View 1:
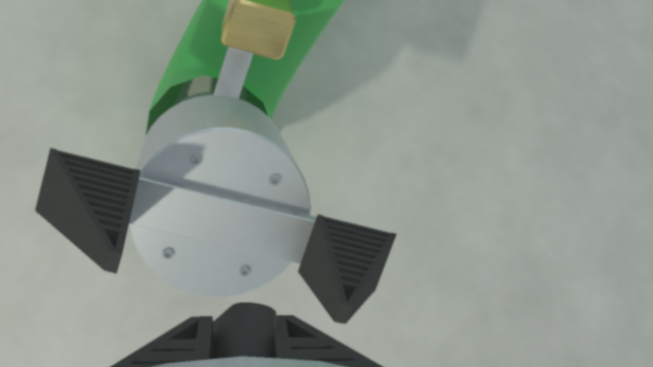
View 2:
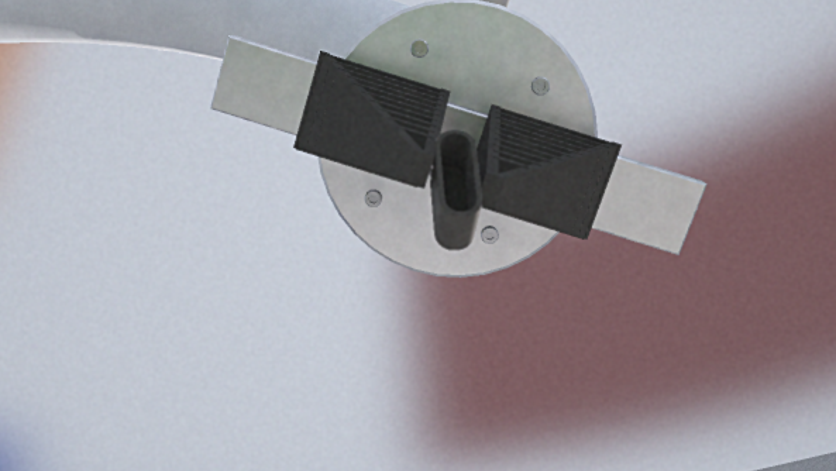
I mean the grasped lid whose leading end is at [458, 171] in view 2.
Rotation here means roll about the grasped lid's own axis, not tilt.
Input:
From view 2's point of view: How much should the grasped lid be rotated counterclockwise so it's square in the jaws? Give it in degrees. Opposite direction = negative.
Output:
-19
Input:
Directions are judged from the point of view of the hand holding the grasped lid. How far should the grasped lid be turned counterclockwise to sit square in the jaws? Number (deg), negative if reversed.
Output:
19
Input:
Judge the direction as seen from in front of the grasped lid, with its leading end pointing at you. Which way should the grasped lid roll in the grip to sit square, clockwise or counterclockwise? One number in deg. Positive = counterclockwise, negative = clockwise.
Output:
-19
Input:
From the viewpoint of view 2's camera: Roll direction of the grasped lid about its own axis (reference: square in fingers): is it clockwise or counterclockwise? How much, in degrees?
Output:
counterclockwise, 19°
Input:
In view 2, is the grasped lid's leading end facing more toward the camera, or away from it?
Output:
toward
